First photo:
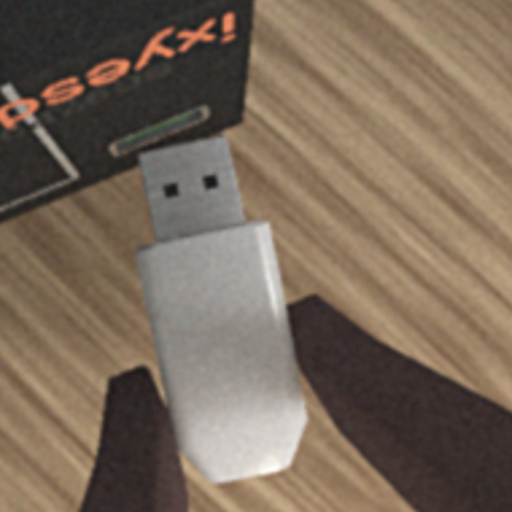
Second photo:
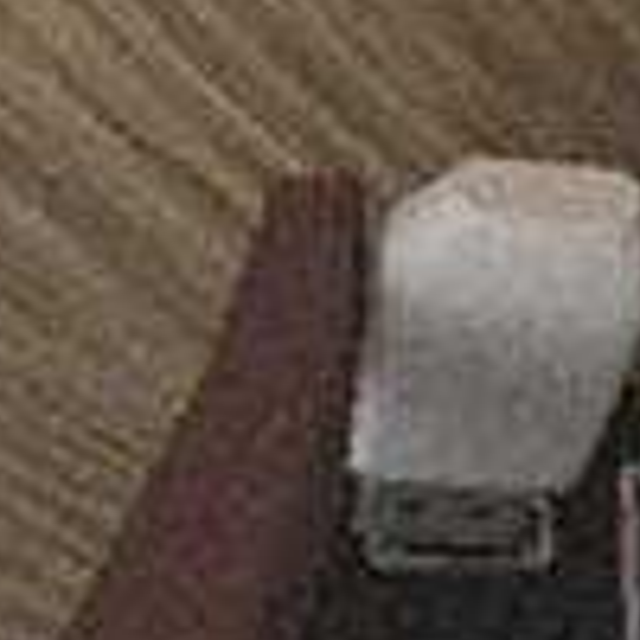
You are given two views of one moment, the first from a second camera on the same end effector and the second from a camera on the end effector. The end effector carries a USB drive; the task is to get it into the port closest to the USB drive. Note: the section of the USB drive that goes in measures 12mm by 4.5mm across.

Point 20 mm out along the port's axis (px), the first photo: [217, 268]
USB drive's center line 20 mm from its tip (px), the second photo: [478, 397]
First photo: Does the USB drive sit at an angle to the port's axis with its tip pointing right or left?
Right
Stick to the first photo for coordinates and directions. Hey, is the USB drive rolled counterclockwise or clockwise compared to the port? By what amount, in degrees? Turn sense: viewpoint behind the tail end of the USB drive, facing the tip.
0°
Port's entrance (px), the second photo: [460, 531]
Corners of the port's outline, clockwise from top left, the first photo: [114, 144], [202, 107], [203, 118], [118, 153]
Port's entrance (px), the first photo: [159, 131]
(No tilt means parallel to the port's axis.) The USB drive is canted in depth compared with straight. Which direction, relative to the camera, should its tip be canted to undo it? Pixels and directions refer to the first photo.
Away from the camera
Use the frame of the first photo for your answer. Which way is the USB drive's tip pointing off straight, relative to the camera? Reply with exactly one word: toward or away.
toward
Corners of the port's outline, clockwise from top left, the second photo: [381, 502], [541, 504], [541, 558], [378, 556]
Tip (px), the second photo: [434, 519]
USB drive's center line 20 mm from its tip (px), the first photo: [212, 291]
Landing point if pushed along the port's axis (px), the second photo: [435, 529]
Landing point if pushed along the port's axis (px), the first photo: [173, 125]
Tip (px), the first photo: [181, 144]
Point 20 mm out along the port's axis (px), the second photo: [454, 453]
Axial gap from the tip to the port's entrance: 3 mm
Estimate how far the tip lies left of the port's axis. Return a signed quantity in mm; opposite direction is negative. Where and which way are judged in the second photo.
2
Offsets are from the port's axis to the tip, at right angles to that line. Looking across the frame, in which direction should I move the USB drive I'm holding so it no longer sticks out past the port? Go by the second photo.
To the right.
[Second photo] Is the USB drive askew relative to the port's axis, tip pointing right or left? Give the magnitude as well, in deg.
11° left
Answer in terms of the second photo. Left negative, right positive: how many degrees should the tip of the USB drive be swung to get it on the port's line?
11°
